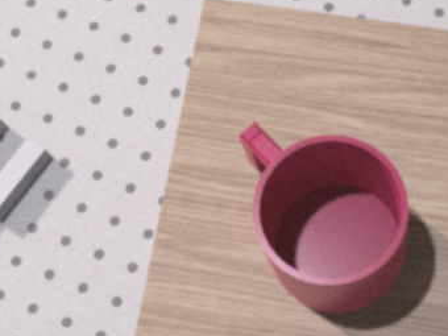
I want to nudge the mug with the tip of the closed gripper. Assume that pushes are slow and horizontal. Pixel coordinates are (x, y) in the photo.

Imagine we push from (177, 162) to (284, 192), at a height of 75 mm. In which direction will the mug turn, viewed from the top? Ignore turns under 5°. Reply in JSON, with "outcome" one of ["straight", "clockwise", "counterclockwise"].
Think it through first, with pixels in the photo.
In the photo, it goes mostly right.
The center of mass is at (327, 224). Projected to the push's height, it's at (323, 203).
The push's line passes through the center of mass.
Pushing right, through the center of mass, slides it with almost no turn.
Answer: {"outcome": "straight"}
